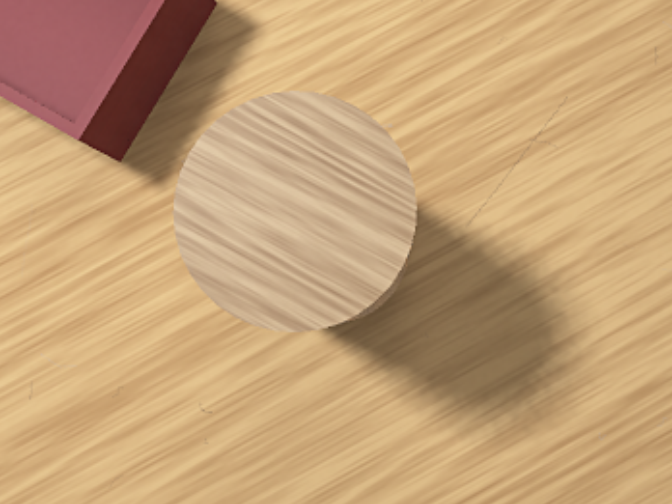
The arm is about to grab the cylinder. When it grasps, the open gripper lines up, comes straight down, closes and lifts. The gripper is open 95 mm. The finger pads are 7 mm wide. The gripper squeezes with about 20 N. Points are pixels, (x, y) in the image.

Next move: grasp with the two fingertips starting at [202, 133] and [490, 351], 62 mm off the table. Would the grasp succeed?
Yes.
